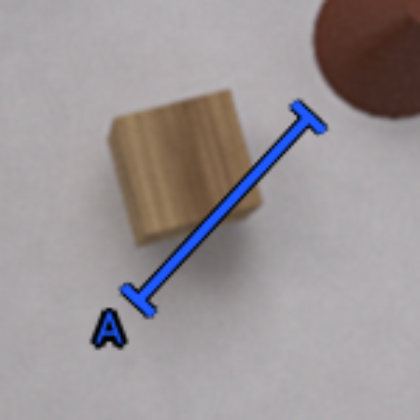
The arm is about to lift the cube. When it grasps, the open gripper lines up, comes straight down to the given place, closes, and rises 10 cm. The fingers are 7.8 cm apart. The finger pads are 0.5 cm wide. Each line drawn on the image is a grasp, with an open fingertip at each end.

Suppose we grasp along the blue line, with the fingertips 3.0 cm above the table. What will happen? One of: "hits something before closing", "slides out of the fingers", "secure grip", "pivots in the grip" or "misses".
slides out of the fingers
